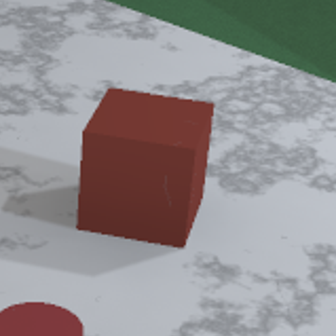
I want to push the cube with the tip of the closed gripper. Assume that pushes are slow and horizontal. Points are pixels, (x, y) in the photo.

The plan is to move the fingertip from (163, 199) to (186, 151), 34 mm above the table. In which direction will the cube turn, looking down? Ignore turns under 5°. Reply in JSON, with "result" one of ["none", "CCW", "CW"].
{"result": "CCW"}

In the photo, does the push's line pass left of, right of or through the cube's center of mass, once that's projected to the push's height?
Right of it

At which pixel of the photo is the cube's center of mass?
(145, 166)

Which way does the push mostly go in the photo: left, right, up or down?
up
